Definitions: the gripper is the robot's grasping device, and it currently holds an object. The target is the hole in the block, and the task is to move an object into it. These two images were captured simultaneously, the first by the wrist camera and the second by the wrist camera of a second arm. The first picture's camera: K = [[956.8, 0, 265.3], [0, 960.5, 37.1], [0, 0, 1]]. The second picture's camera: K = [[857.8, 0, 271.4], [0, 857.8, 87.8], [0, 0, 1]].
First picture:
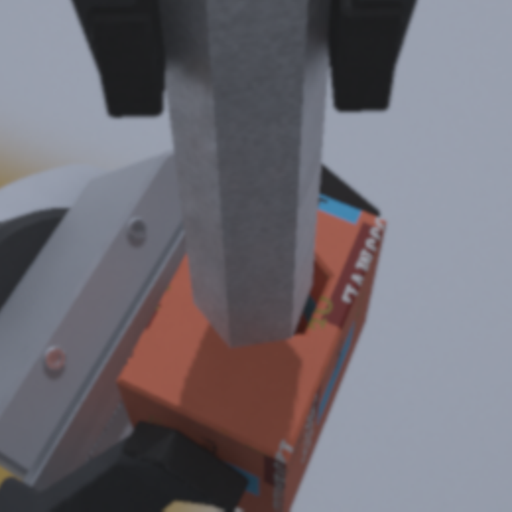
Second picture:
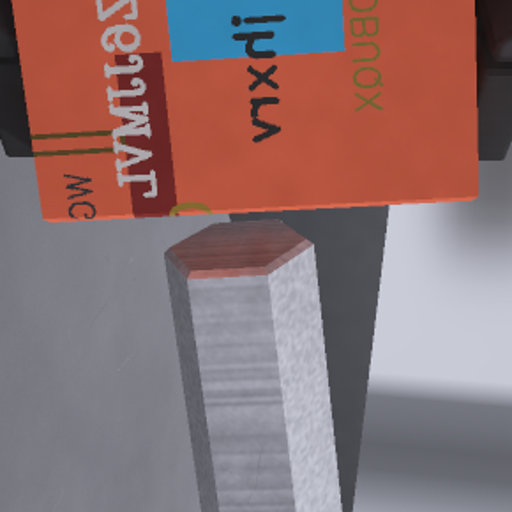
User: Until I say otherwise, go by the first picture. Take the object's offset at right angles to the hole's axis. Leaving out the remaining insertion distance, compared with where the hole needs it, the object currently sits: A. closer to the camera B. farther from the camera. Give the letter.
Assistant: A
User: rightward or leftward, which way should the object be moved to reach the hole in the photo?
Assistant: rightward
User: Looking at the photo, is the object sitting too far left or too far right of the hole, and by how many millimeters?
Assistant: Too far left, 2 mm
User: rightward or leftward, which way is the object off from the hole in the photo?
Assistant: leftward
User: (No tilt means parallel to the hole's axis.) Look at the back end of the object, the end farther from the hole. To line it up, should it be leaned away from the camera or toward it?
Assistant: Toward it
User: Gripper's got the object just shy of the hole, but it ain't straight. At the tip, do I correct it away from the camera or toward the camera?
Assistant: Away
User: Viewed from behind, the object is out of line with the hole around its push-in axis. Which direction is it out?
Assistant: Counterclockwise
